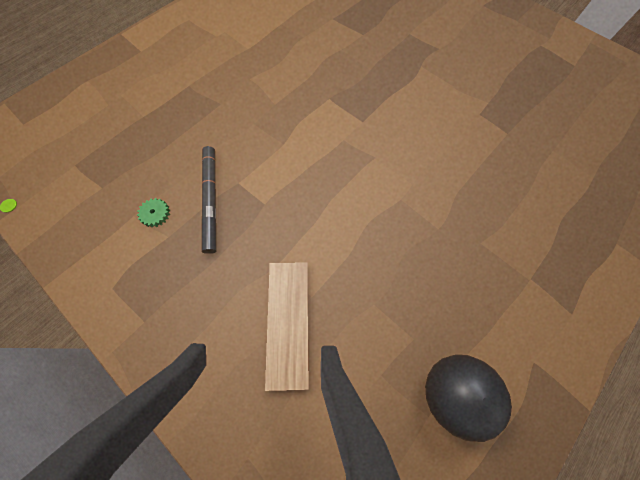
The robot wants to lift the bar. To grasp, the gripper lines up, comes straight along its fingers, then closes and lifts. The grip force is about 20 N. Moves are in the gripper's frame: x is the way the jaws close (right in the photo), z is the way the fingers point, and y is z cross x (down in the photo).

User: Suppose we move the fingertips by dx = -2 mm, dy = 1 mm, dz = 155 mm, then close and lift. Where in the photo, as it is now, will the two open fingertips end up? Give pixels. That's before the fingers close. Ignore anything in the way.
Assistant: (257, 278) and (318, 280)

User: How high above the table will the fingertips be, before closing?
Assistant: 9 mm

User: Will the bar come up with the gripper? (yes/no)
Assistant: yes

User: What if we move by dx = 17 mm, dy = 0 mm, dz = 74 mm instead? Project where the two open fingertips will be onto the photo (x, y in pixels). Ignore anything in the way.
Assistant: (259, 306) and (340, 308)

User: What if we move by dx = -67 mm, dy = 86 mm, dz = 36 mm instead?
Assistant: (138, 433) and (228, 434)
